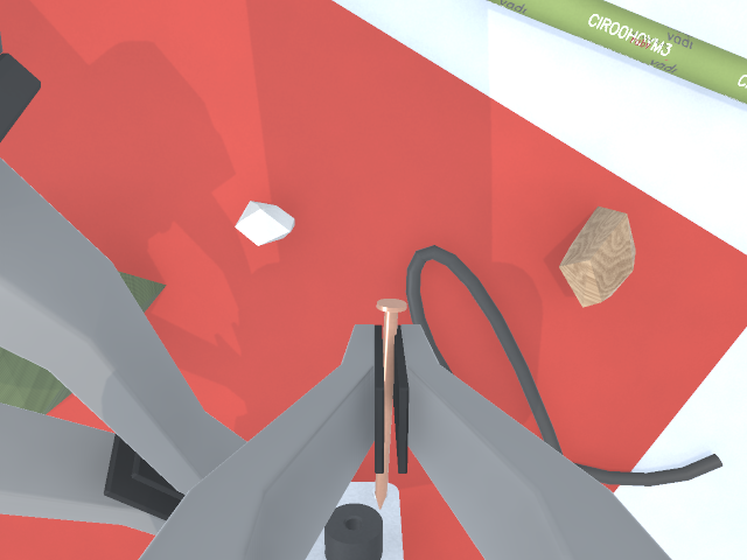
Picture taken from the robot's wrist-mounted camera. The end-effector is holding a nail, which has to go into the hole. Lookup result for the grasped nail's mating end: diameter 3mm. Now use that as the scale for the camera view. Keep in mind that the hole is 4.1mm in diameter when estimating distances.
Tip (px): (380, 509)
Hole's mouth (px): (353, 522)
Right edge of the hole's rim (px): (362, 522)
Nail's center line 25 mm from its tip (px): (385, 417)
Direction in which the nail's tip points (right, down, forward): [-0.04, 0.96, 0.28]
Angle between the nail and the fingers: 90 deg
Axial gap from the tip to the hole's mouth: 3.7 mm
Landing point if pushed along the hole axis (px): (379, 521)
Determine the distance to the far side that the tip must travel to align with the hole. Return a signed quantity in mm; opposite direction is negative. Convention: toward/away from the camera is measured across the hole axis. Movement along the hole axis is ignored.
-0.4
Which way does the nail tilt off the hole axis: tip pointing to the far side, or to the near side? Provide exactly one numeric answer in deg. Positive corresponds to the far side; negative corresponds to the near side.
0
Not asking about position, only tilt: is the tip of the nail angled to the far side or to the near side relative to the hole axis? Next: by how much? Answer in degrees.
0 deg
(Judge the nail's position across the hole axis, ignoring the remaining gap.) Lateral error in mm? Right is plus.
6.4 mm
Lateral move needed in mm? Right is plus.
-6.4 mm
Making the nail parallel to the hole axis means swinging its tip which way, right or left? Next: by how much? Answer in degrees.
2 deg right
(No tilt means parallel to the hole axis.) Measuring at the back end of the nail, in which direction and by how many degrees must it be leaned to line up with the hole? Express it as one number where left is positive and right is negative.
+2°
